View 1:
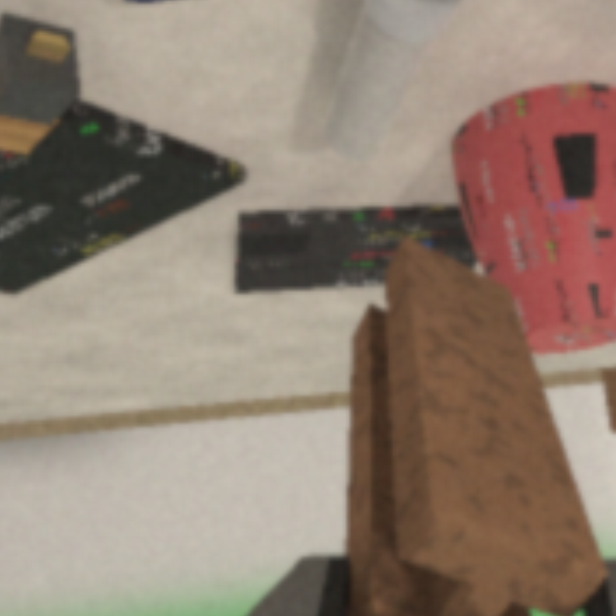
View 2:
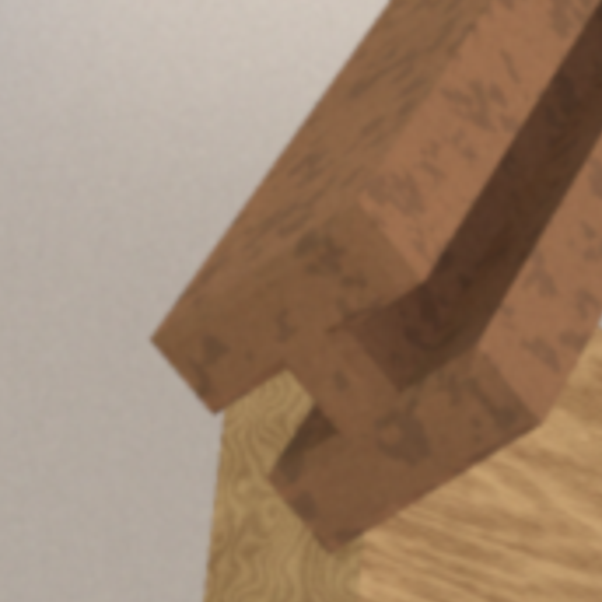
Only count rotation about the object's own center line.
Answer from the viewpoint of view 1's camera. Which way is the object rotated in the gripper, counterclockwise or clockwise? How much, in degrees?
Clockwise, 28.2 degrees
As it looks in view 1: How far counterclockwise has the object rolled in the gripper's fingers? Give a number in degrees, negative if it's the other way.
-28.2
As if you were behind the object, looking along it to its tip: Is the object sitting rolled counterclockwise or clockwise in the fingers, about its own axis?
Clockwise
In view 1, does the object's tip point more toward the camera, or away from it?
Away
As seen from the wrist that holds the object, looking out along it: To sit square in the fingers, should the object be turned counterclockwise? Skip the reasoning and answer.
Yes
